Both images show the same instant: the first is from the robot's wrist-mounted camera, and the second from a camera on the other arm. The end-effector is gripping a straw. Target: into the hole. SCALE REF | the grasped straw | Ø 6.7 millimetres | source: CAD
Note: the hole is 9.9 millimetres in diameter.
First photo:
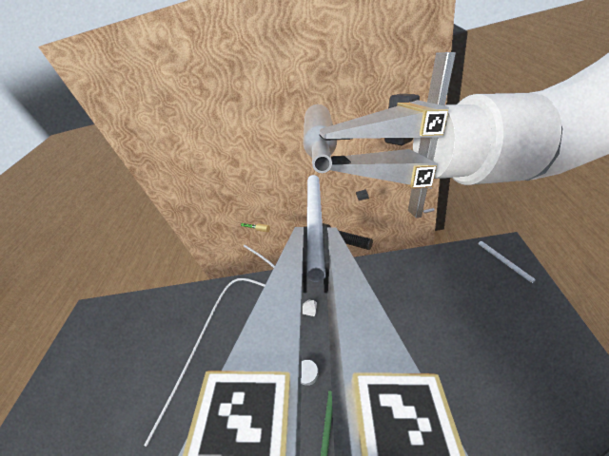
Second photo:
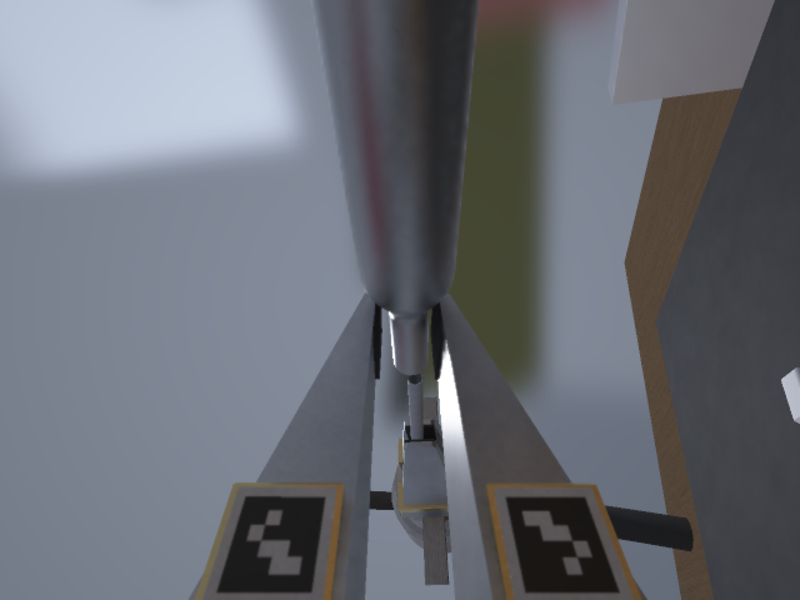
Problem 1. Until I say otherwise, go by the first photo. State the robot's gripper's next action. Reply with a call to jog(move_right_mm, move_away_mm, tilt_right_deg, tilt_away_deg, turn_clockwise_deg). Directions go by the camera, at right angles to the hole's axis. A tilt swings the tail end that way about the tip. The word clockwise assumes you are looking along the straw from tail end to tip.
jog(6.0, -0.9, 0, 0, 0)
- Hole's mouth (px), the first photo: [322, 163]
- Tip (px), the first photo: [313, 180]
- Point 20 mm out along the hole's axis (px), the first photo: [323, 175]
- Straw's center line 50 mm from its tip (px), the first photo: [314, 224]
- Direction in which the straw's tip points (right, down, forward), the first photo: [0.01, -0.53, 0.85]
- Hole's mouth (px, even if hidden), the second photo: [410, 360]
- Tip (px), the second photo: [415, 378]
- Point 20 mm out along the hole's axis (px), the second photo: [412, 385]
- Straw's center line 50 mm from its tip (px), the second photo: [416, 424]
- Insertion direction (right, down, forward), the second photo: [-0.04, -0.64, -0.77]
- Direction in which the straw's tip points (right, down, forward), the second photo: [-0.04, -0.64, -0.77]
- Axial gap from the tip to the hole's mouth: 24.5 mm
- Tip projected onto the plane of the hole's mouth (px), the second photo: [414, 346]
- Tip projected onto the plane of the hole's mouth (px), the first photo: [313, 165]

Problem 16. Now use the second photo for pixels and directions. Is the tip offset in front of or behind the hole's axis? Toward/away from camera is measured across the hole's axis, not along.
Behind
